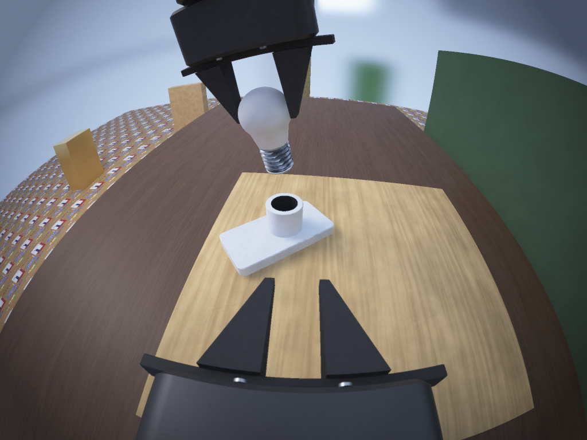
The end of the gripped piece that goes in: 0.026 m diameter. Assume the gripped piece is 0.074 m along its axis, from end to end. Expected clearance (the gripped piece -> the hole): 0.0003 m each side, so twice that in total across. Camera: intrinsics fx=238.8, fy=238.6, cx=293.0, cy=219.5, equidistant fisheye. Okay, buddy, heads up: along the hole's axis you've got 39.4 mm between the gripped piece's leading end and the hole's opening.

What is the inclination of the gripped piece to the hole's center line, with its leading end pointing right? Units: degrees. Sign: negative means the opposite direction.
12
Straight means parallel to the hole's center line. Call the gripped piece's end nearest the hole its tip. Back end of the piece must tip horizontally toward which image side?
Right
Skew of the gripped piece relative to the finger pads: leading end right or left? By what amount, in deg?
0°
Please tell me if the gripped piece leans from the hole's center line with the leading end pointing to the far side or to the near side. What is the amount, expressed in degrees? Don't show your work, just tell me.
far side, 6°
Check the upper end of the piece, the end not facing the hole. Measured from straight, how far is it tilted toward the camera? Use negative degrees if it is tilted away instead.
6°
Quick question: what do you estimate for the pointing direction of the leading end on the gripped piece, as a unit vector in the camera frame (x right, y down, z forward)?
[0.19, 0.67, 0.71]
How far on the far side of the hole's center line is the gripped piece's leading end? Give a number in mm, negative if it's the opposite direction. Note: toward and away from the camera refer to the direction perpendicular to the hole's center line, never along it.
1.5
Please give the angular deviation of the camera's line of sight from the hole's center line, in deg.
54°
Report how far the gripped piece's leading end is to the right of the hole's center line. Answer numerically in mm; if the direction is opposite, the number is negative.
-3.5
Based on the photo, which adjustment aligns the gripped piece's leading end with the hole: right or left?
right
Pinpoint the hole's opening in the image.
(284, 203)
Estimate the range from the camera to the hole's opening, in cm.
23.5 cm
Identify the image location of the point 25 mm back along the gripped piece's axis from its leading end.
(273, 142)
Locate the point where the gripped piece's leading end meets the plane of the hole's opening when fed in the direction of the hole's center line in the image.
(280, 202)
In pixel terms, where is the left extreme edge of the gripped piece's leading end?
(267, 169)
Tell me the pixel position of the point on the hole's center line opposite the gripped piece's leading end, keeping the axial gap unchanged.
(283, 167)
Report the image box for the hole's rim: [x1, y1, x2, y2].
[271, 195, 297, 211]
